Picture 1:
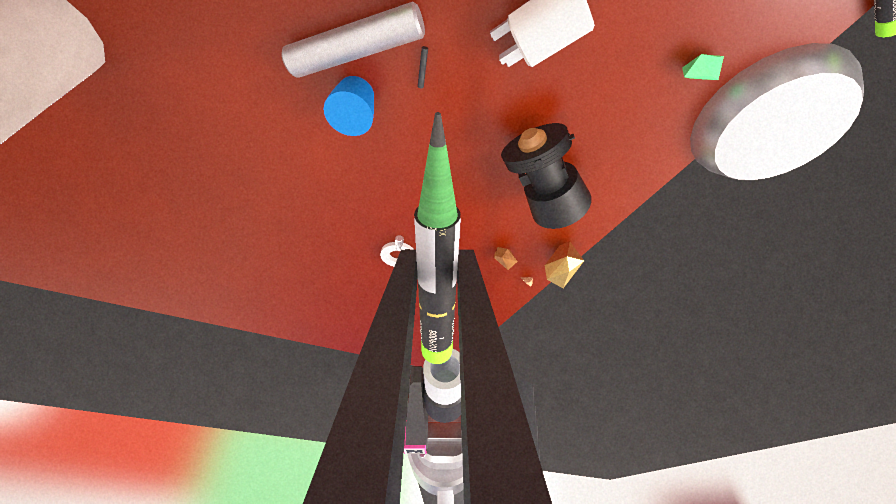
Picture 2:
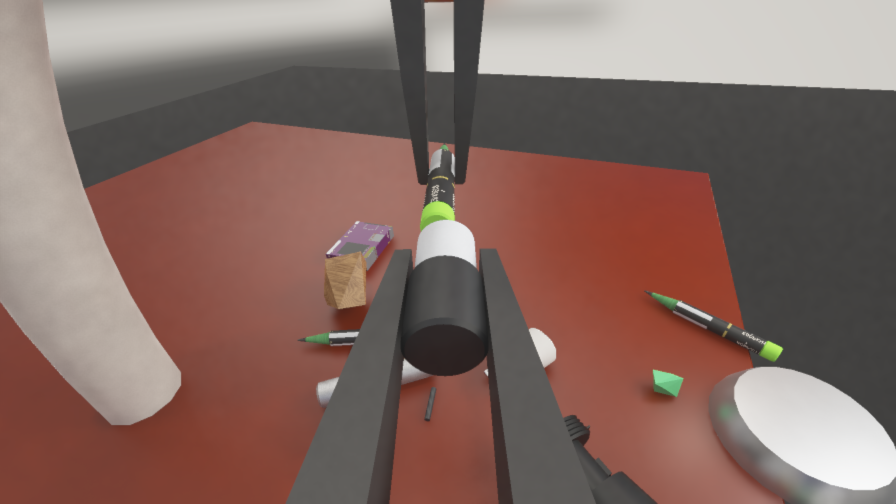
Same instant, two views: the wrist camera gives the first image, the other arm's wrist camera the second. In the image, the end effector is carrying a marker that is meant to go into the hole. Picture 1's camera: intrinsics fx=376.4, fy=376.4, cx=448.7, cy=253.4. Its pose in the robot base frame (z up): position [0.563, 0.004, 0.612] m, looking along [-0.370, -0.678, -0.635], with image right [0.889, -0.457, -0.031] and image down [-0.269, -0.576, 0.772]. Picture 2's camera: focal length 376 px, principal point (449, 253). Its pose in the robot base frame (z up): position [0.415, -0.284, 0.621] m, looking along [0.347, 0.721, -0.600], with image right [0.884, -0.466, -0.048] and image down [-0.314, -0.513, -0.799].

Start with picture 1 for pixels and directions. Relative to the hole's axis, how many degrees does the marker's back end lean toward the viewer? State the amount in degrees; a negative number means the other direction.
-3.8
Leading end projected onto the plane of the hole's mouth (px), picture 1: (437, 363)
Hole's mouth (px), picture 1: (445, 367)
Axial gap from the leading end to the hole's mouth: 15.9 mm
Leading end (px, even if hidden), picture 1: (436, 350)
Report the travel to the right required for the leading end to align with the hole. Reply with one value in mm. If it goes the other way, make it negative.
4.2
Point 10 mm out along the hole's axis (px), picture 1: (445, 359)
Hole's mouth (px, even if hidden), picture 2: (446, 244)
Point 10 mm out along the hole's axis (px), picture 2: (446, 231)
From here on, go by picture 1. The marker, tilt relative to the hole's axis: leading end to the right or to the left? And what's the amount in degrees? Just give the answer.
Left, 0.8°
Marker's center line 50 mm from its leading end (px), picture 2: (440, 185)
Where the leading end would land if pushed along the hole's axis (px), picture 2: (436, 248)
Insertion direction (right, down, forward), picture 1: [-0.01, 0.64, 0.77]
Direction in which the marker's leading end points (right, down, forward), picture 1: [-0.03, 0.69, 0.73]
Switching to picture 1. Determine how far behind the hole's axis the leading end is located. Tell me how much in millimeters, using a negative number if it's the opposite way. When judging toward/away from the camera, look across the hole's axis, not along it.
2.4
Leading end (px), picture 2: (437, 228)
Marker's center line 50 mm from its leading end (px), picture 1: (437, 290)
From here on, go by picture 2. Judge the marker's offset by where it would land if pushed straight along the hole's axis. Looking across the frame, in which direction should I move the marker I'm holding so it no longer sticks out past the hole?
To the right.
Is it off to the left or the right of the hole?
left
